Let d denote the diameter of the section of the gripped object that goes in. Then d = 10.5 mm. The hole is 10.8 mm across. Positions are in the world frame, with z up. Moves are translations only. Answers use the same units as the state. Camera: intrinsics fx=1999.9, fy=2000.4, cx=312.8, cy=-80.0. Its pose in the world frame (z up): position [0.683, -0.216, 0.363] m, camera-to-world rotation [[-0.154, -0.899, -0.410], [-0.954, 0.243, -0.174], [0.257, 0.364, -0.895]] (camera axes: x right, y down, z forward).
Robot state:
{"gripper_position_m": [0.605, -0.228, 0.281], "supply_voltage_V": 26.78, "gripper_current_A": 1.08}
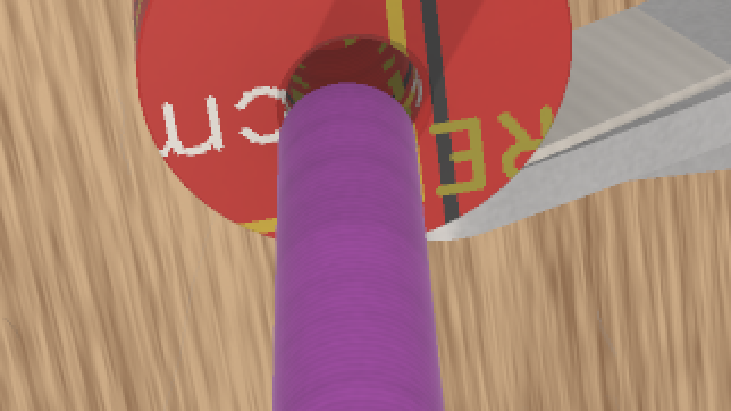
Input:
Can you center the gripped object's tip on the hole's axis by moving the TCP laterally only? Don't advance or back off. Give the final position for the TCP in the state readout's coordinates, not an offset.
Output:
[0.606, -0.229, 0.281]
